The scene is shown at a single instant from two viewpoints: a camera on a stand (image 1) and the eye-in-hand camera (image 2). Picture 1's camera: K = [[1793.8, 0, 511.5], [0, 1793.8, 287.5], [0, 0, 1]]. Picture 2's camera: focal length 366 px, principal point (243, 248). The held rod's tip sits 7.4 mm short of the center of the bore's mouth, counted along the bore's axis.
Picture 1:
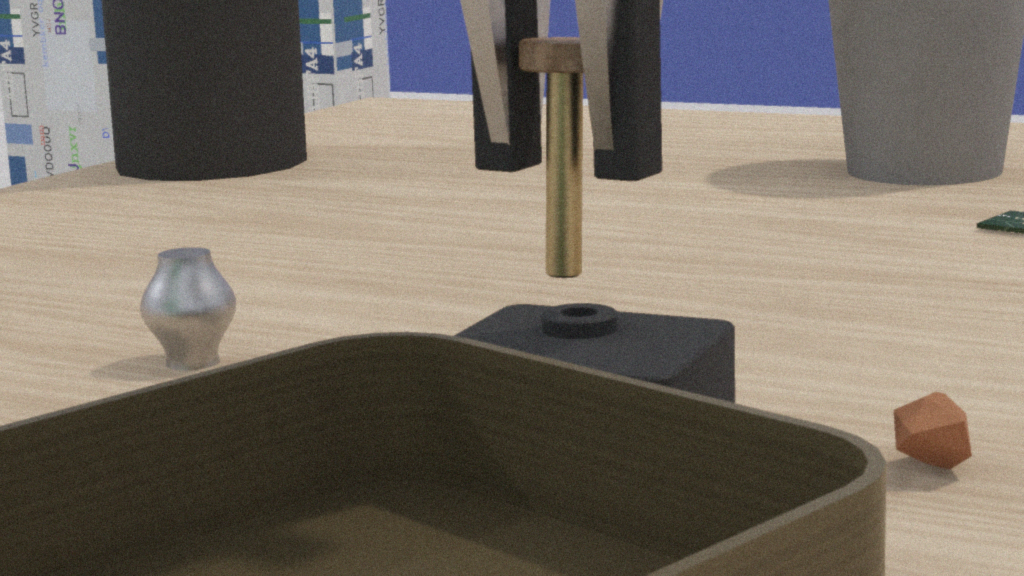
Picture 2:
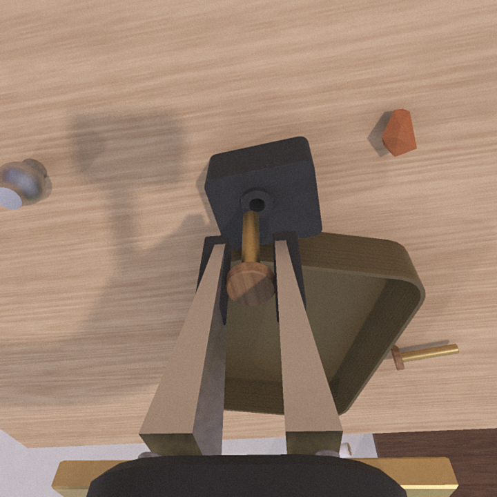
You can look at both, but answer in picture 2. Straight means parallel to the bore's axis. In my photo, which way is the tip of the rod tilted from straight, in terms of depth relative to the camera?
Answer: Away from the camera
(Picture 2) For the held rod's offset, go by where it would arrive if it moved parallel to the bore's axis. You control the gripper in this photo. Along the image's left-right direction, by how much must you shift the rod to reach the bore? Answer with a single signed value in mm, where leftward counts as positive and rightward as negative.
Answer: -2.7 mm
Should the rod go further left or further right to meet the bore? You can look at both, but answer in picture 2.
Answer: right
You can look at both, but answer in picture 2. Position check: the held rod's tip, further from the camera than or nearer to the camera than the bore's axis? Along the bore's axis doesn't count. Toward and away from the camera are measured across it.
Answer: further
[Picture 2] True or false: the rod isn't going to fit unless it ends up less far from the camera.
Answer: True
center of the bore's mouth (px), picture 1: (579, 312)
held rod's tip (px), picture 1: (563, 275)
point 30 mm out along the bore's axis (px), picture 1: (575, 162)
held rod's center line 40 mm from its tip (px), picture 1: (564, 71)
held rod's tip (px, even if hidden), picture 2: (250, 216)
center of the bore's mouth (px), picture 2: (257, 205)
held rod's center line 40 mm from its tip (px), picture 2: (250, 278)
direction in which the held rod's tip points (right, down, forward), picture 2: [0.02, -0.63, 0.78]
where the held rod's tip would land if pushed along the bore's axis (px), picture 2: (251, 207)
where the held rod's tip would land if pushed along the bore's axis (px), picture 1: (564, 311)
